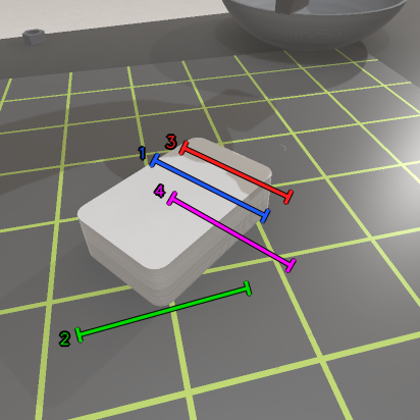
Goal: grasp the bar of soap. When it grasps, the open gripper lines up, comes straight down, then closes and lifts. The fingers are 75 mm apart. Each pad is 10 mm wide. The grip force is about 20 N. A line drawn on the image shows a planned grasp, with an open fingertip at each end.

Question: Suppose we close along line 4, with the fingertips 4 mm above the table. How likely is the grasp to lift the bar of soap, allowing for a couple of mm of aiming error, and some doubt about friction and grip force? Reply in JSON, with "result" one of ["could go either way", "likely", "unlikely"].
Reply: {"result": "unlikely"}
